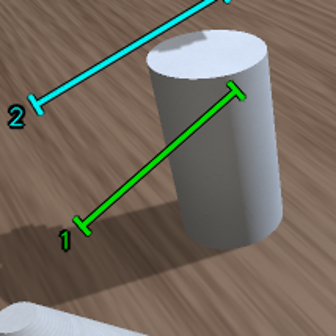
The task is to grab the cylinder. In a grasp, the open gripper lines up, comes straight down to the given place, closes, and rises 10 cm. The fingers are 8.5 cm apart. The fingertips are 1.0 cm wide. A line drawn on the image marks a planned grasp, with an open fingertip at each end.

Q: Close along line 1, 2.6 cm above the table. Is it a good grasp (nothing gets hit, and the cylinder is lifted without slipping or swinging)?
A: No.
